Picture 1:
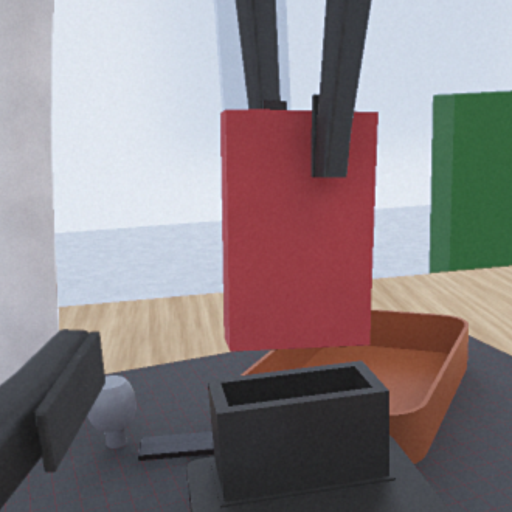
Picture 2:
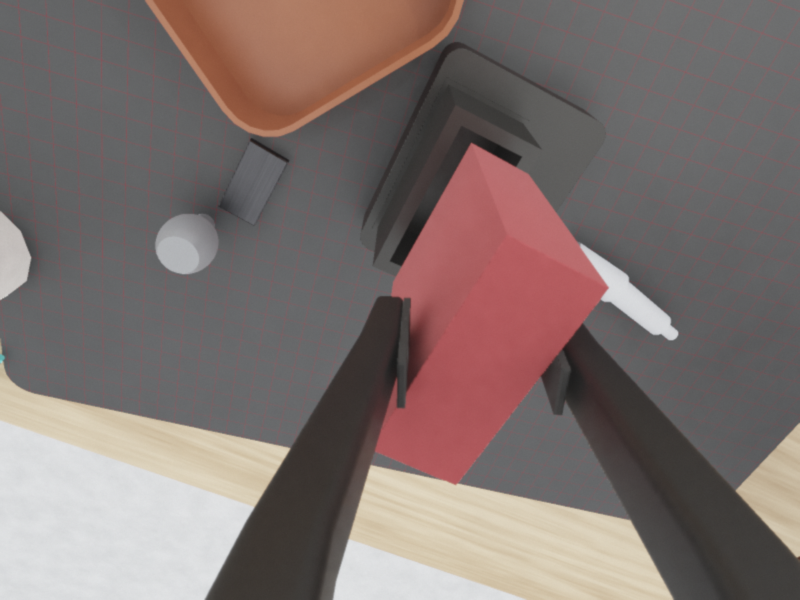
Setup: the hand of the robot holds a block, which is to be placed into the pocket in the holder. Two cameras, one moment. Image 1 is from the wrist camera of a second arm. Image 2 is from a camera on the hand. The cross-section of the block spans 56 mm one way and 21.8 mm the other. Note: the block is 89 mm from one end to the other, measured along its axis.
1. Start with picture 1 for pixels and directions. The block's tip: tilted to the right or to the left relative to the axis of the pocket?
left

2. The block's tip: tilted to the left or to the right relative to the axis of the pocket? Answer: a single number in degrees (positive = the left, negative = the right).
3.1

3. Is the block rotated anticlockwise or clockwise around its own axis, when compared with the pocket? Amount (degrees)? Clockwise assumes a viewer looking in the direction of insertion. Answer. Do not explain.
1.3 degrees clockwise

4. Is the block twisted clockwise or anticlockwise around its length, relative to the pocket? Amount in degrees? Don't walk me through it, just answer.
1.3 degrees clockwise

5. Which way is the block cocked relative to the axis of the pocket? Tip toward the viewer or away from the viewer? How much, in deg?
4.6 degrees toward

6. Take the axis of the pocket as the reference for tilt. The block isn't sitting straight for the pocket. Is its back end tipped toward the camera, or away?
Away

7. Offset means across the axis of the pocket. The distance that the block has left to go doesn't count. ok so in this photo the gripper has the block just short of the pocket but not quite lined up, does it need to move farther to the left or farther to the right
farther to the left

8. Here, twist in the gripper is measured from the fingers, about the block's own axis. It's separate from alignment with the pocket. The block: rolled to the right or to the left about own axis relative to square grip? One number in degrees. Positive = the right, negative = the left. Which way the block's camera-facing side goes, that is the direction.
-26.3
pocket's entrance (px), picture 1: [295, 385]
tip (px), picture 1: [295, 341]
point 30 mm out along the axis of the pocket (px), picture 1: [291, 316]
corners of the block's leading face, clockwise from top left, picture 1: [224, 337], [354, 332], [369, 345], [229, 351]
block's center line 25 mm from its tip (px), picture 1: [296, 280]
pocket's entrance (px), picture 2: [452, 212]
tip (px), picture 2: [457, 230]
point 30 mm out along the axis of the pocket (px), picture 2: [458, 246]
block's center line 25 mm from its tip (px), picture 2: [461, 257]
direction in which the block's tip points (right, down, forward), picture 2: [0.05, -0.44, 0.89]
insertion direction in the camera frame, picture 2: [0.02, -0.52, 0.85]
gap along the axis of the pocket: 19.2 mm
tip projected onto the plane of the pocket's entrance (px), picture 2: [453, 209]
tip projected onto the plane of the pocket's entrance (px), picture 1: [297, 384]
